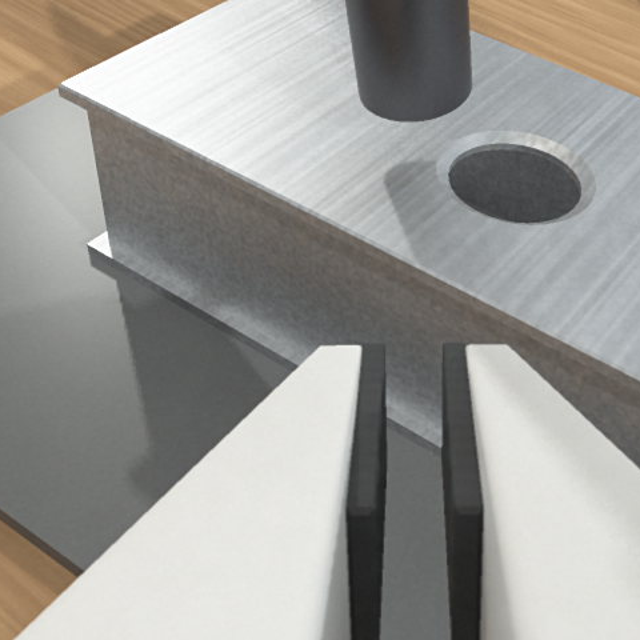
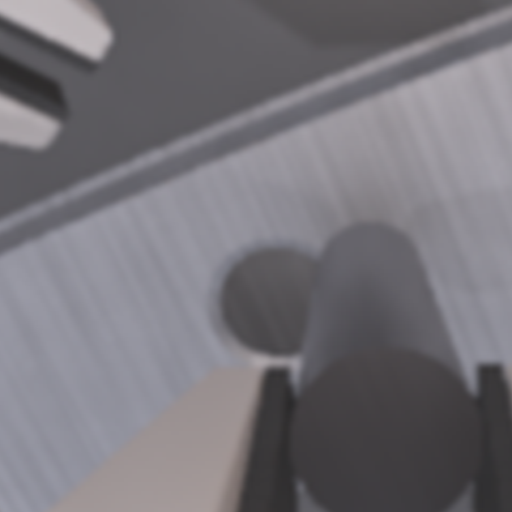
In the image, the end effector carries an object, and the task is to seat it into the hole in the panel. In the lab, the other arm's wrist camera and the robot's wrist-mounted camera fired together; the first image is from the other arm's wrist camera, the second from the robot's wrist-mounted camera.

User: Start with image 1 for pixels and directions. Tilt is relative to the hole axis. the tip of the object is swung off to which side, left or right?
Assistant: right

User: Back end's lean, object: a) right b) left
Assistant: b

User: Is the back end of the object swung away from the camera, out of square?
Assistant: No

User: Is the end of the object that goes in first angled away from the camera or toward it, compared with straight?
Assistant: away

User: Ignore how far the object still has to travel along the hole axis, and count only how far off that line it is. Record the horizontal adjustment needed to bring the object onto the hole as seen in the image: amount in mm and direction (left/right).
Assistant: 17 mm right

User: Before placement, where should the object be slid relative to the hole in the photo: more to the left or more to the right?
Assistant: It should be slid more to the right.

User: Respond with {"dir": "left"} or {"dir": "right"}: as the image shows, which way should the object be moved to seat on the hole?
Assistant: {"dir": "right"}

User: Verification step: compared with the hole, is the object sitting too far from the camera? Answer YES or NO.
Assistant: YES

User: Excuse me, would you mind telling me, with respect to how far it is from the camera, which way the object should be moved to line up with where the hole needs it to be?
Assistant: Nearer the camera
